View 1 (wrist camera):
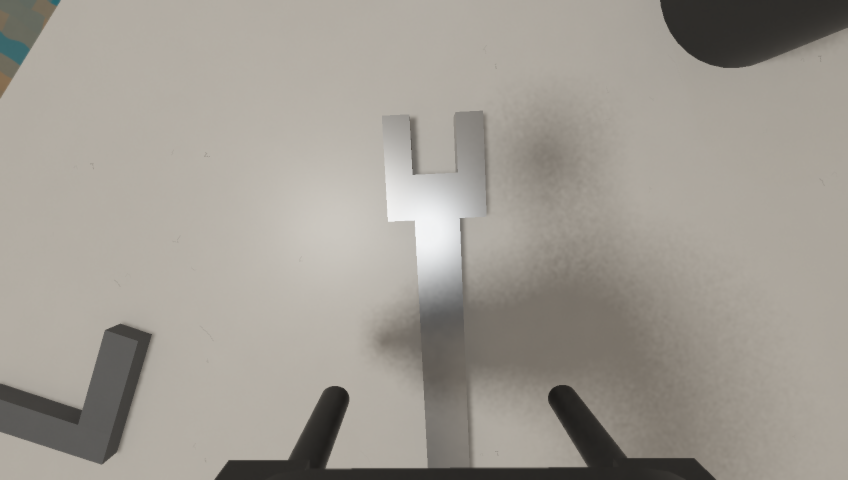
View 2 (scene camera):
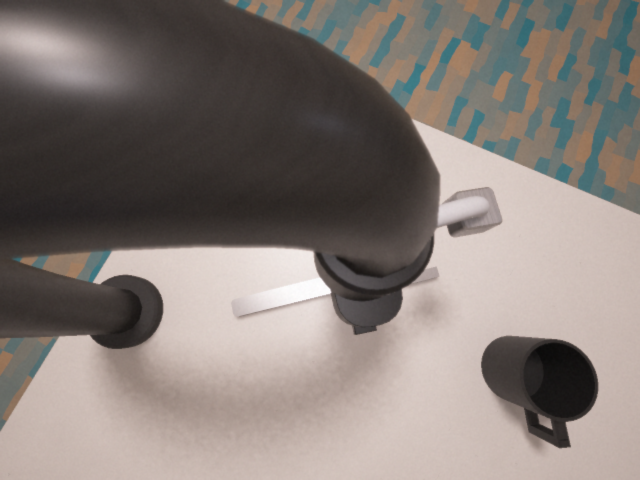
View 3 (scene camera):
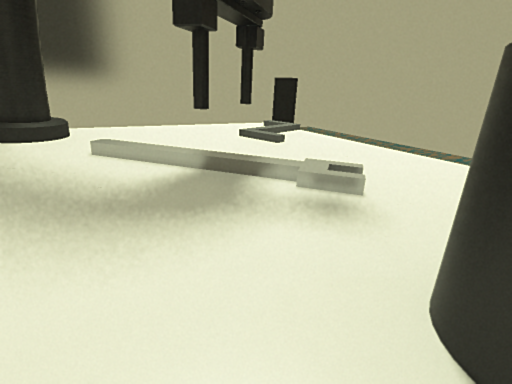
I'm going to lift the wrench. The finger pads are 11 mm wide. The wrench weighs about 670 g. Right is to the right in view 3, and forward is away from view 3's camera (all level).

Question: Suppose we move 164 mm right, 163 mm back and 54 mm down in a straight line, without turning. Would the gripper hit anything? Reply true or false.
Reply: true
